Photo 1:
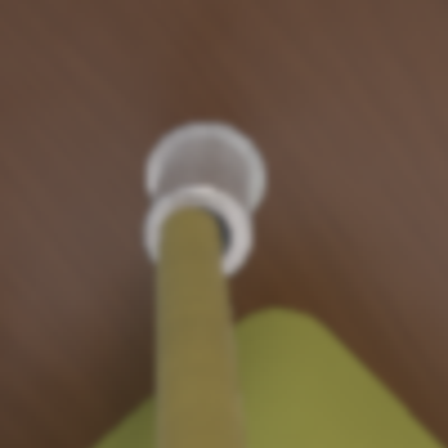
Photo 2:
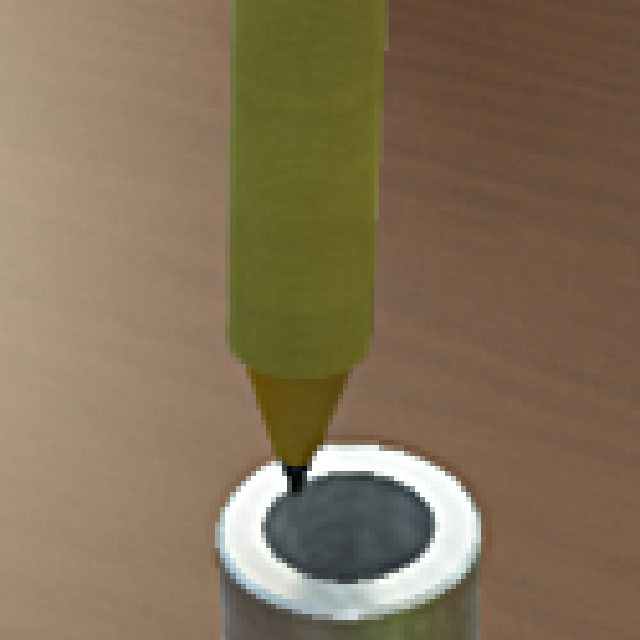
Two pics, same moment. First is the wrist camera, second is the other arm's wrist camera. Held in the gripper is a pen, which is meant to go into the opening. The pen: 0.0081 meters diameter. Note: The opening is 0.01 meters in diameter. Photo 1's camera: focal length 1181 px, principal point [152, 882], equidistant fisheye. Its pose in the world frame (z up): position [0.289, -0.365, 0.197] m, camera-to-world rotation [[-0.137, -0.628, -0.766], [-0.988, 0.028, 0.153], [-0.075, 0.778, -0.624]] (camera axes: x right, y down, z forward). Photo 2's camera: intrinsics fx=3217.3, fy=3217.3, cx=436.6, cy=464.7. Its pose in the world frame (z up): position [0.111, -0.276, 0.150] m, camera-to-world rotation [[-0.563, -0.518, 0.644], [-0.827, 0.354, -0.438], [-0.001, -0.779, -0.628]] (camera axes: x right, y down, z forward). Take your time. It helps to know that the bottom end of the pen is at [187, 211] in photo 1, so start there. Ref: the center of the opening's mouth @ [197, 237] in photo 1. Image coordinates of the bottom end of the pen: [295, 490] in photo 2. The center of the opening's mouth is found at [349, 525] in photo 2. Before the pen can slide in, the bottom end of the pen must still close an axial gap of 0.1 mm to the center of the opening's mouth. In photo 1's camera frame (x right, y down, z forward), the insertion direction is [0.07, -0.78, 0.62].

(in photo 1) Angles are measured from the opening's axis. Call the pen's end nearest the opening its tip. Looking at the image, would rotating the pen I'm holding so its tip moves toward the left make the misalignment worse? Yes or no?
Yes

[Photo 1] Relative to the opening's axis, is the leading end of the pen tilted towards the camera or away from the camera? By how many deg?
2° away

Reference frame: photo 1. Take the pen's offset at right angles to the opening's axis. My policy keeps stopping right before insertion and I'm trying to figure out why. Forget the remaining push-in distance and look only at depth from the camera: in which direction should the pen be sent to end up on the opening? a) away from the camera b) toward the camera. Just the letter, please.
a

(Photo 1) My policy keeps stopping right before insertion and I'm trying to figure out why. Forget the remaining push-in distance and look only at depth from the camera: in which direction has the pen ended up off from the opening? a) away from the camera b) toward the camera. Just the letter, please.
b

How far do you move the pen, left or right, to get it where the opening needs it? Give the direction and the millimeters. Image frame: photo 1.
2.0 mm right

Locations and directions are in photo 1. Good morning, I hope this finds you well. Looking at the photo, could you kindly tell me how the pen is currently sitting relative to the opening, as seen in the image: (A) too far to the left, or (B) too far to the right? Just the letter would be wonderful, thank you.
A
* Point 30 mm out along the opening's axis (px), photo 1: [187, 318]
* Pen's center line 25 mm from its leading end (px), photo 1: [191, 269]
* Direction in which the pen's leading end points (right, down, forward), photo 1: [0.01, -0.76, 0.64]
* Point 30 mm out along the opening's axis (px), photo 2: [338, 75]
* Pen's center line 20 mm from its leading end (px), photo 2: [303, 193]
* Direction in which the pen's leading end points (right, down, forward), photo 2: [-0.05, 0.81, 0.59]
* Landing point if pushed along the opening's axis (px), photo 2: [295, 492]
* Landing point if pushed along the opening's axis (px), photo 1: [187, 211]

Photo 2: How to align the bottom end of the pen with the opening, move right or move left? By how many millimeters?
3.1 mm right
